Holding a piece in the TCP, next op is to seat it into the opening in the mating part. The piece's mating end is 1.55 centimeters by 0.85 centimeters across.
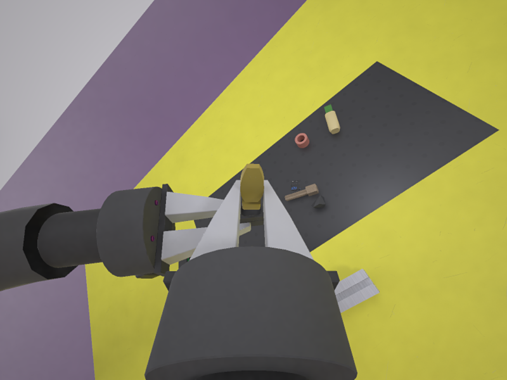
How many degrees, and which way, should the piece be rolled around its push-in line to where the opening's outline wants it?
7° counterclockwise.
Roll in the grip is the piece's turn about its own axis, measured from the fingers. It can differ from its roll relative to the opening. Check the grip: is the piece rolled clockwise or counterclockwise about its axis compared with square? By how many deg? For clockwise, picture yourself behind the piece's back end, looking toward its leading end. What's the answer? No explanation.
0°
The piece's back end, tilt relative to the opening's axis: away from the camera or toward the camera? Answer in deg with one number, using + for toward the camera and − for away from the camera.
0
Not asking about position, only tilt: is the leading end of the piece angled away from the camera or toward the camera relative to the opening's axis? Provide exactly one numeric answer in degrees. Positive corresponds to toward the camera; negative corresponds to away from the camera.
0
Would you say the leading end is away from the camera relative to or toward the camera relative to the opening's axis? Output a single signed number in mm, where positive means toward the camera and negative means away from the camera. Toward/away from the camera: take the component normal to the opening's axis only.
0.4
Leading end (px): (251, 205)
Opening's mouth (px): (251, 209)
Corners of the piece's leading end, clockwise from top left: (242, 201), (259, 201), (259, 209), (242, 209)
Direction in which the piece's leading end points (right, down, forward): [-0.03, 0.50, 0.87]
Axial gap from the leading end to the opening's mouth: 9.4 mm
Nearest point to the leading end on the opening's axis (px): (251, 205)
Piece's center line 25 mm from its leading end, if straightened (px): (251, 191)
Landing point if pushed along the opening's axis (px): (251, 209)
